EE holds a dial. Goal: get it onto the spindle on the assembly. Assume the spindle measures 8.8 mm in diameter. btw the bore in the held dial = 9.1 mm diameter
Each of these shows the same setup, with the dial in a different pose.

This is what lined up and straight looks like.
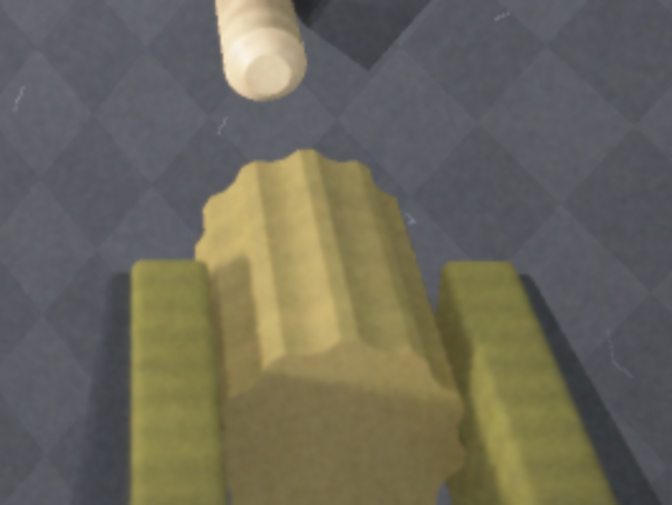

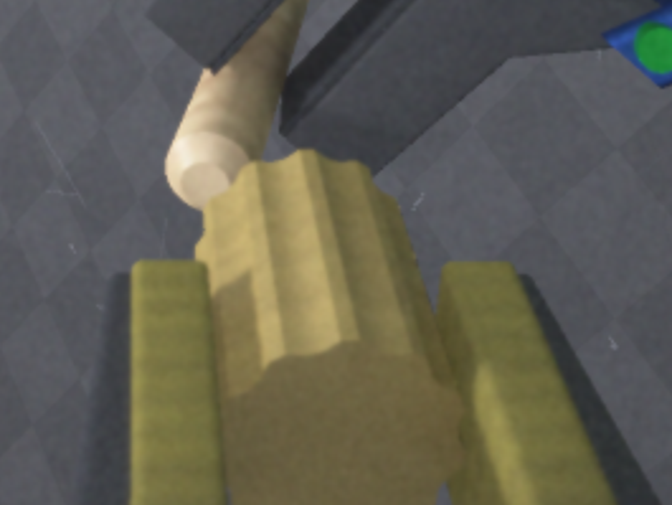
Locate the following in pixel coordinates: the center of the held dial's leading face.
(299, 240)

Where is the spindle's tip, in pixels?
(205, 185)

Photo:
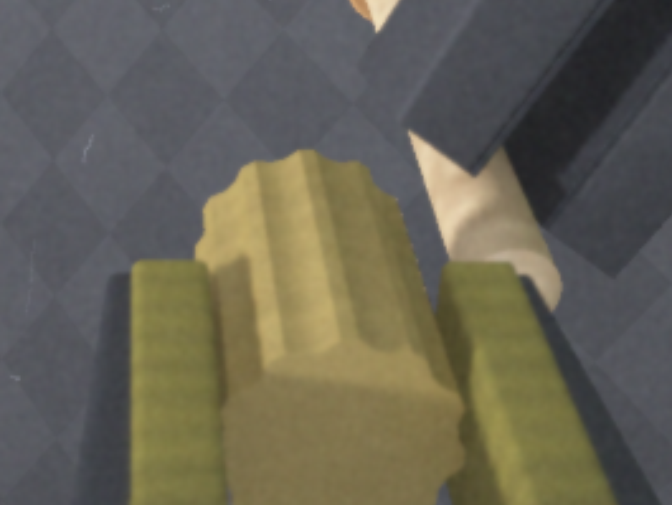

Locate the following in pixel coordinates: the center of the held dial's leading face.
(299, 240)

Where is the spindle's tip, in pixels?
(518, 307)

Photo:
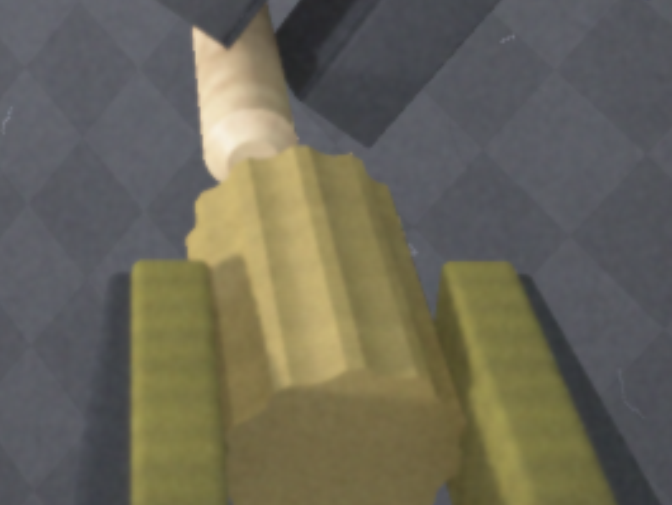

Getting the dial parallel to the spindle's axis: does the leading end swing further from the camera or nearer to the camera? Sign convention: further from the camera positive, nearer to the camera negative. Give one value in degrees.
8

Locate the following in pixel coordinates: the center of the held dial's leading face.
(291, 228)

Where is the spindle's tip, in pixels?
(253, 163)

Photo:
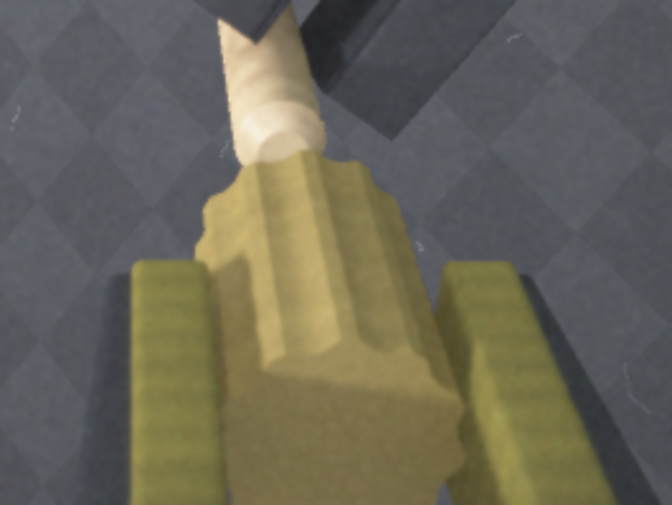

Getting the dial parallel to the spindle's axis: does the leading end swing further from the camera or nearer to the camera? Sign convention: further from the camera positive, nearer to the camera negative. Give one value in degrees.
0

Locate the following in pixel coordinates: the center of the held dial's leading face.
(299, 240)

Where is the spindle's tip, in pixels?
(282, 153)

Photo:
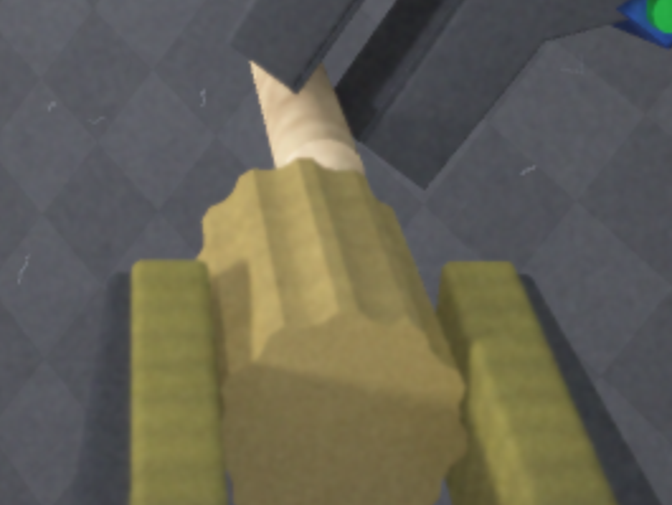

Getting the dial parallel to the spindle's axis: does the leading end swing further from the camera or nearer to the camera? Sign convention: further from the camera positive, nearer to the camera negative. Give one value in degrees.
0

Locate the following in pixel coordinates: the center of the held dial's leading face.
(298, 254)

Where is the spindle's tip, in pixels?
(325, 189)

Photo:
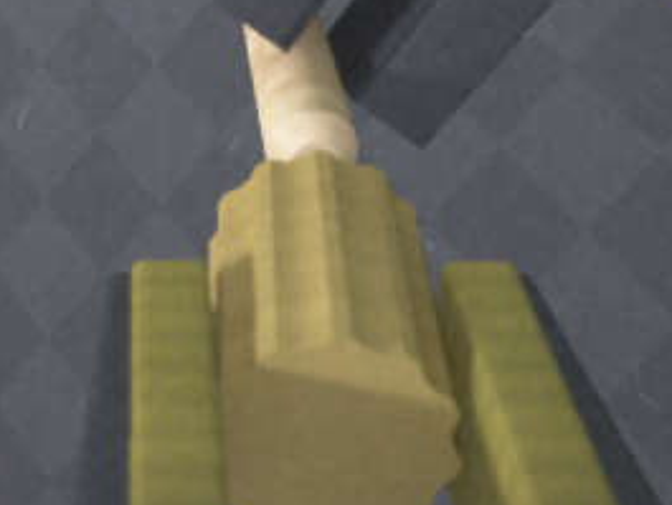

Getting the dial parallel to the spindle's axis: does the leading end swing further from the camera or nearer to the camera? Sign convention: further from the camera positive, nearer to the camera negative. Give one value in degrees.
-2

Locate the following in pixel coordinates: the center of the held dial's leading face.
(314, 241)

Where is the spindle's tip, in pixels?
(315, 164)

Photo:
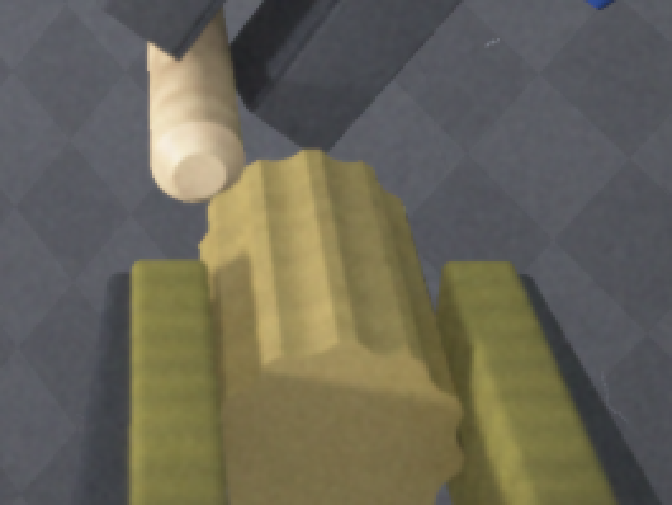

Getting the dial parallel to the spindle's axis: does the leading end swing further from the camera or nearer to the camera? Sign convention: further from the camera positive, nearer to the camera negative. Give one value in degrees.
0

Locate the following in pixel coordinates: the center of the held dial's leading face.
(304, 239)

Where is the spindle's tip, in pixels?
(199, 175)
